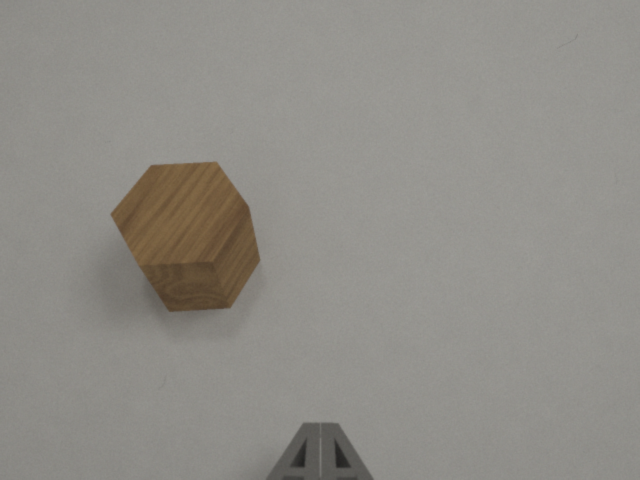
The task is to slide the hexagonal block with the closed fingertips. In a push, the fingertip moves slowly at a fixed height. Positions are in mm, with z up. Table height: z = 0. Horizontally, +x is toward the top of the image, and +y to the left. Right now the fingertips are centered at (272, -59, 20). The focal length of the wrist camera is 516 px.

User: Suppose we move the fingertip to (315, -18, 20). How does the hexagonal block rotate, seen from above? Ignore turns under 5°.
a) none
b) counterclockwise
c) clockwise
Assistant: c

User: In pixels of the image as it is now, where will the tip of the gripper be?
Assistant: (175, 275)

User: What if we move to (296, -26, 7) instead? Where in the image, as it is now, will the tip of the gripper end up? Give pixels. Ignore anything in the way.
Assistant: (205, 352)

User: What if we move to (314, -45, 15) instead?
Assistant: (270, 284)

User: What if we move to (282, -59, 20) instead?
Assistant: (320, 390)
